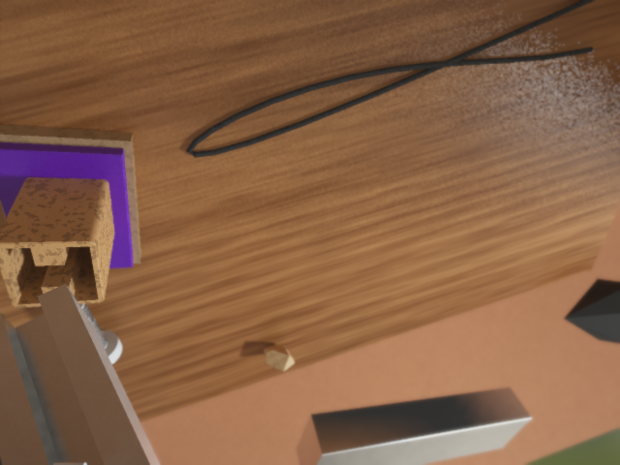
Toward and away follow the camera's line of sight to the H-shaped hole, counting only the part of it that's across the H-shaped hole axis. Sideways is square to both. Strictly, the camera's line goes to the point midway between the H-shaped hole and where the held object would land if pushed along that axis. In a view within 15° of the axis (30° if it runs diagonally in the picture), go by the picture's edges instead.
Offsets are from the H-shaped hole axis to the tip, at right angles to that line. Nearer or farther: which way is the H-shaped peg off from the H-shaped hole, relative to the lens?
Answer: Farther

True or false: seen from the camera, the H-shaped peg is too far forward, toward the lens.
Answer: False

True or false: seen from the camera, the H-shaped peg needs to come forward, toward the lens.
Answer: True

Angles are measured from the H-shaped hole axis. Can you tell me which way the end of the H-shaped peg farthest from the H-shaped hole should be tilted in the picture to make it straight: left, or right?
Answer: Left

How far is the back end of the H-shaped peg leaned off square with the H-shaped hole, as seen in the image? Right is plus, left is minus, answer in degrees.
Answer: 23°

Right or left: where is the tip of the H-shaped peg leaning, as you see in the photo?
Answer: left

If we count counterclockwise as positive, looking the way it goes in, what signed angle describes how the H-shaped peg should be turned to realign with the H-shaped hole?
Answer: -13°

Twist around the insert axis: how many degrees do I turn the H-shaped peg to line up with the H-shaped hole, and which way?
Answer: 13°, clockwise
